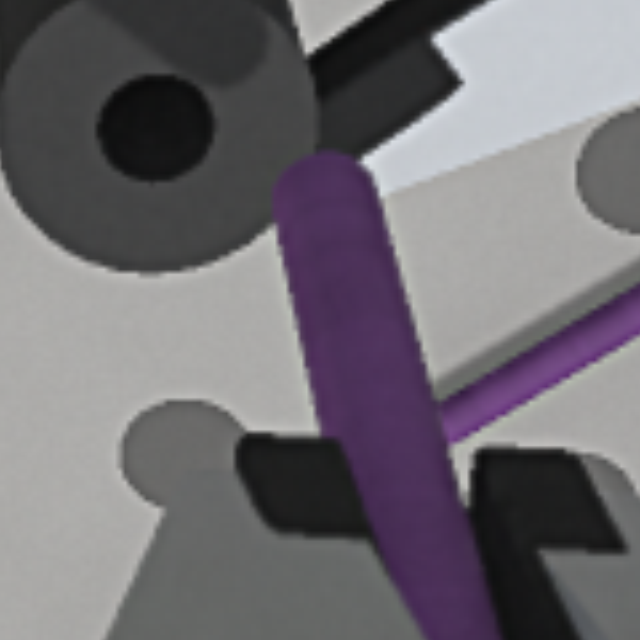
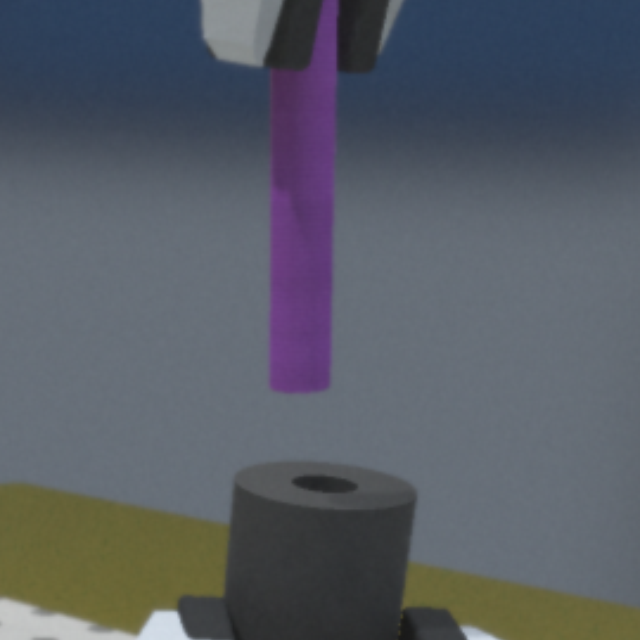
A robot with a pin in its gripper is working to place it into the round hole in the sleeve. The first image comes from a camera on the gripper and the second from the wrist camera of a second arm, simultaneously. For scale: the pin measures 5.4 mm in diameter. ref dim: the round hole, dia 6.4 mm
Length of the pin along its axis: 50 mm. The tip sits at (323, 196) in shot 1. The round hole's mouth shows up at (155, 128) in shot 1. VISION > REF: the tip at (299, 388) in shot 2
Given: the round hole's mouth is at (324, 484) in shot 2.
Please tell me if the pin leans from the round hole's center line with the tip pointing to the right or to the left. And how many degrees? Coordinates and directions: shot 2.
right, 5°

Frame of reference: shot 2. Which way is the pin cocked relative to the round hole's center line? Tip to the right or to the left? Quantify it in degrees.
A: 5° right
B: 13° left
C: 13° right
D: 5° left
A

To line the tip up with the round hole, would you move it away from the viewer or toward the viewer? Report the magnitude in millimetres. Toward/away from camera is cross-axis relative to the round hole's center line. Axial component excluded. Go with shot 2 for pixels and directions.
away, 7.2 mm

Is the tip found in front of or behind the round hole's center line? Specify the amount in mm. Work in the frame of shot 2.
in front, 7.2 mm

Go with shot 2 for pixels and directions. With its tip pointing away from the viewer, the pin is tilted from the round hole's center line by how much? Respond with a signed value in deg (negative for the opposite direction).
-2

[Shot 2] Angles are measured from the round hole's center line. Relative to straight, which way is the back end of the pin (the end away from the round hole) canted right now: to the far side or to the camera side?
Far side
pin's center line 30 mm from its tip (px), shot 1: (405, 532)
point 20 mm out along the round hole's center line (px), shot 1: (181, 284)
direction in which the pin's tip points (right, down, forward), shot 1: [0.05, -0.53, 0.85]
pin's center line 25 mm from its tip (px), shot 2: (303, 95)
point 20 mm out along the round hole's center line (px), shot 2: (348, 273)
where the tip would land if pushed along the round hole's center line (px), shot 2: (288, 500)
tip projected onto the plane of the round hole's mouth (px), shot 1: (302, 119)
